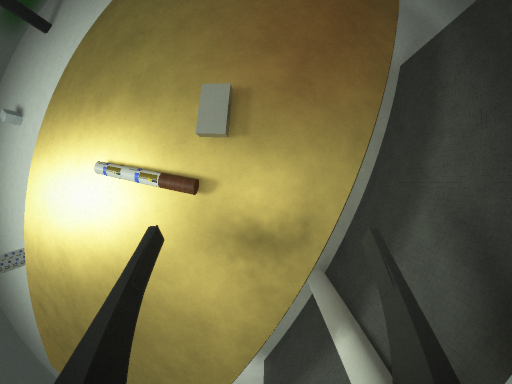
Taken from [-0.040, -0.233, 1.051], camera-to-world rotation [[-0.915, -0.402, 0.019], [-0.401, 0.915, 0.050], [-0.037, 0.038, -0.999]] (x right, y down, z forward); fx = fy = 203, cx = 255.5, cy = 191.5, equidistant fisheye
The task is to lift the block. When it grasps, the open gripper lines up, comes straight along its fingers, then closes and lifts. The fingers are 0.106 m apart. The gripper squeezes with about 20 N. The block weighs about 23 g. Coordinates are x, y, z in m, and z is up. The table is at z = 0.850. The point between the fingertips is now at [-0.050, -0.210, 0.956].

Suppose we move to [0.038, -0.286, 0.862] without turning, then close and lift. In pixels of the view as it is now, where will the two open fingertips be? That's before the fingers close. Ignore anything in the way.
[166, 110] and [266, 103]

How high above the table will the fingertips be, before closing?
0.012 m

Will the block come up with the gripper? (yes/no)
yes

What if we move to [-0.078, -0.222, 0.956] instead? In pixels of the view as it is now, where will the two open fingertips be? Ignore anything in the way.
[217, 236] and [407, 231]

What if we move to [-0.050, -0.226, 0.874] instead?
[211, 195] and [329, 196]

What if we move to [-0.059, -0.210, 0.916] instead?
[200, 225] and [348, 225]

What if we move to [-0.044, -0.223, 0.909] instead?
[191, 199] and [336, 200]
